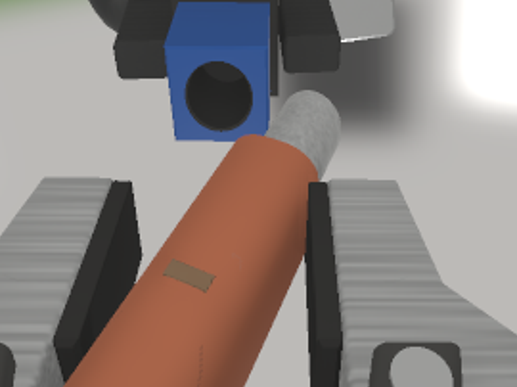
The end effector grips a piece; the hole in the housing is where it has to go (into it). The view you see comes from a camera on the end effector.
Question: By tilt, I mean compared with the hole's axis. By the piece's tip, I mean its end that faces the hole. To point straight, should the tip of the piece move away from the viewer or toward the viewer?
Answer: away
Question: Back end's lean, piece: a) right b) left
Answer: b
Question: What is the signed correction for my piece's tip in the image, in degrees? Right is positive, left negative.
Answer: -23°
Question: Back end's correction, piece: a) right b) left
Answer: a
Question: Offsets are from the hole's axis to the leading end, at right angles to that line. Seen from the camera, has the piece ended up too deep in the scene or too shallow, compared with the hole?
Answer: Too shallow
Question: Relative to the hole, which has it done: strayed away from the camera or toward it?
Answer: toward
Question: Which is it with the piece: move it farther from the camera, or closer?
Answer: Move it farther from the camera, 3.5 mm.
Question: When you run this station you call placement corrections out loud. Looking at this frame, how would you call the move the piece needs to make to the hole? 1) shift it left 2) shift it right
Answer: 1
